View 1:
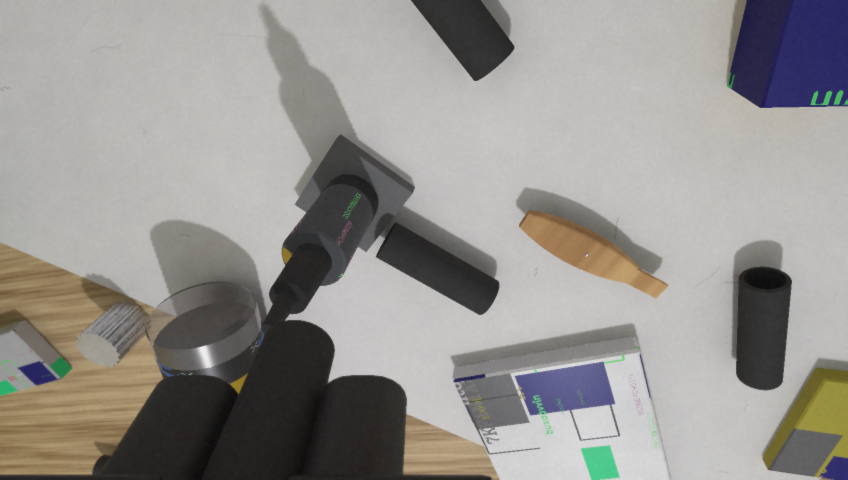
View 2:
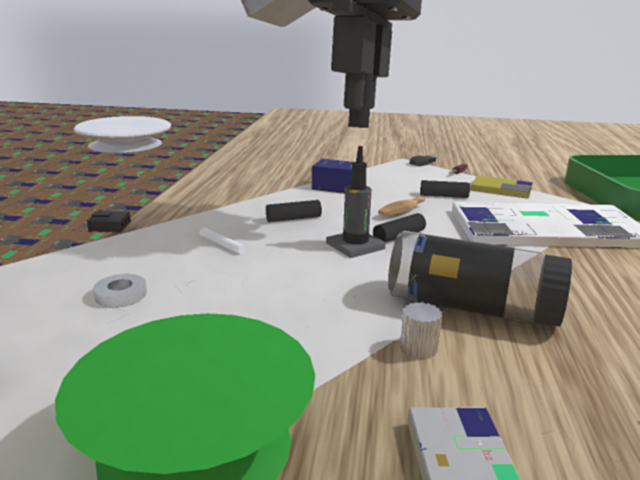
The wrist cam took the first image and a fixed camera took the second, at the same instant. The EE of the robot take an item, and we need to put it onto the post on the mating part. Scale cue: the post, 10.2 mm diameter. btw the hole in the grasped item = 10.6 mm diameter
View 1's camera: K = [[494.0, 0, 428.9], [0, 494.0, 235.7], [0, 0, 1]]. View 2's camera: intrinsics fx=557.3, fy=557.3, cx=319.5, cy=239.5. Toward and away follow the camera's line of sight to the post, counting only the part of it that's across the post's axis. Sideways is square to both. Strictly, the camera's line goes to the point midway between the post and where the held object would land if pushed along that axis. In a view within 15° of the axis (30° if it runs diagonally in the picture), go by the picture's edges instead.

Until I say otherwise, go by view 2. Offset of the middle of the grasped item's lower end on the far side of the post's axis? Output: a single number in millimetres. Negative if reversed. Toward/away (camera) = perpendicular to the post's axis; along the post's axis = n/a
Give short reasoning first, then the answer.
View 2: leading end at (358, 127), post at (360, 146)
View 1: leading end at (299, 346), post at (268, 329)
Let g be the gap along the axis, d the offset away from view 2's camera, and s the offset to the right in view 2
s ≈ -1.8 mm
In view 2 it looks 11.9 mm out along the axis: 0.97 g + 0.23 d = 11.9
In view 1 it looks -0.1 mm out along the axis: 0.75 g - 0.51 d + 0.43 s = -0.1
Solving: g = 9.3 mm, d = 12.4 mm
Final answer: 12.4

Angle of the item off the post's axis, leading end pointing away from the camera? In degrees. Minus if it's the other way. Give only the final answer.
-8

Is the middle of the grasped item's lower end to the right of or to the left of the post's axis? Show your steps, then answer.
Leading end at (358, 127), post at (360, 146)
Gap along the axis ≈ 9.3 mm
Pushed straight on, it lands at (357, 141)
Its miss has a component of 2.9 px to the left
Scale that way ≈ 1.59 px/mm
Offset = 2.9 / 1.59 = 1.8 mm
Final answer: Left
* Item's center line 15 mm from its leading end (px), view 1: (277, 411)
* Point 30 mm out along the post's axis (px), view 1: (187, 455)
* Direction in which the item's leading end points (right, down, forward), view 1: [0.00, -0.49, 0.87]
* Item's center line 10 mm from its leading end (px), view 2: (359, 111)
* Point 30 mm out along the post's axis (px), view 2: (362, 97)
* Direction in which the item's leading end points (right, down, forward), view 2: [-0.05, 0.97, 0.25]
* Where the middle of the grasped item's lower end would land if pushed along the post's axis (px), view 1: (316, 315)
